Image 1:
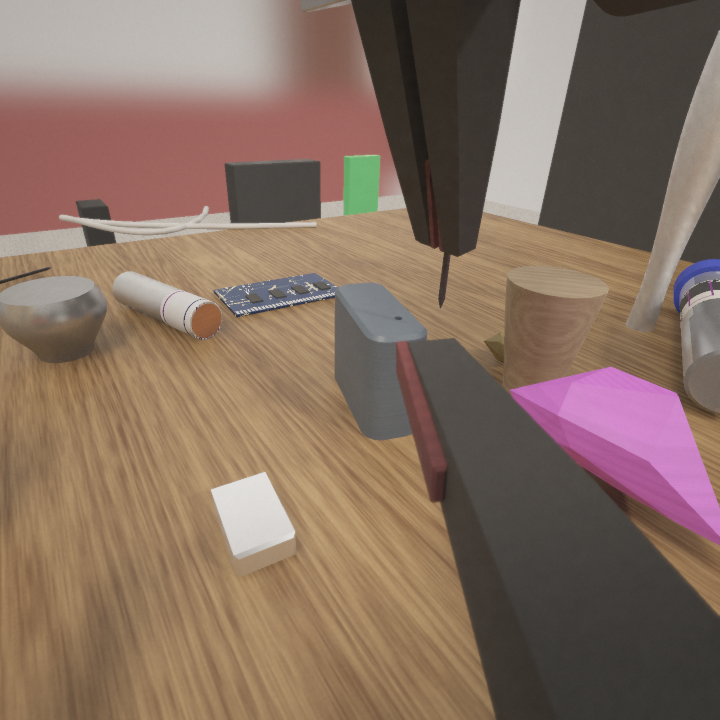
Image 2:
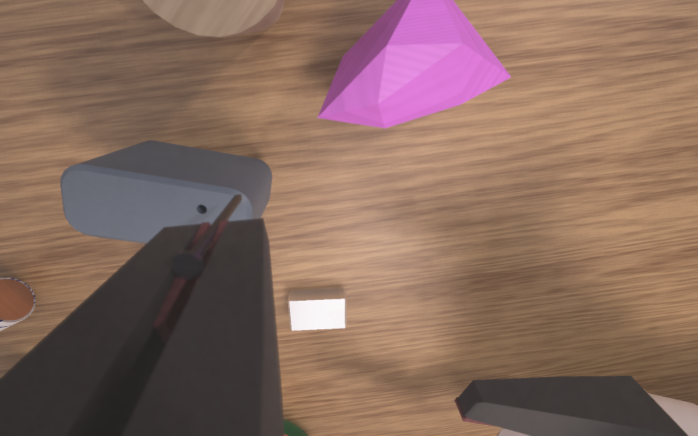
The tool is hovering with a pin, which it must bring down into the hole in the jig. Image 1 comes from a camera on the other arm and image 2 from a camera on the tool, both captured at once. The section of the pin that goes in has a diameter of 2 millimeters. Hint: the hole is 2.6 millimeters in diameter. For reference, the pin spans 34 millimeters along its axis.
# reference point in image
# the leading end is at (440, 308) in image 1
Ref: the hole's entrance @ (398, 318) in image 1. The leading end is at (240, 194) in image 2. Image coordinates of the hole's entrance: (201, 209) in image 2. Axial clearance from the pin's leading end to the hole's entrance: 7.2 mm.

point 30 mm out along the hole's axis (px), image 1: (406, 223)
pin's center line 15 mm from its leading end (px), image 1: (446, 259)
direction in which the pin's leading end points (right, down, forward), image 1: [-0.02, 0.87, 0.49]
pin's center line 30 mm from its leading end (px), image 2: (196, 253)
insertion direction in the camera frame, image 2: [-0.06, -0.38, 0.92]
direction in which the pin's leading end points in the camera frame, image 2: [-0.06, -0.38, 0.92]
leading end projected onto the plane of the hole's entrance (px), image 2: (247, 186)
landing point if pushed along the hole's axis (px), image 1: (437, 330)

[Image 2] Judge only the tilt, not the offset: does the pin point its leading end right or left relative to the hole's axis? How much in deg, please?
0°

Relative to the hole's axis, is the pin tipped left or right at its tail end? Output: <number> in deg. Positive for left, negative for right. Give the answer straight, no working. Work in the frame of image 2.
0

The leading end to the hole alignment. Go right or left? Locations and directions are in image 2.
left

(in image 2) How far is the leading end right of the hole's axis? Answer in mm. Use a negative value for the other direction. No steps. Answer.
+12.5

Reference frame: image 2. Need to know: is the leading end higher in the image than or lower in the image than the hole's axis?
higher

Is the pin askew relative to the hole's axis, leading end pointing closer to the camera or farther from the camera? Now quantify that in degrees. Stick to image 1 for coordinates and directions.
0°
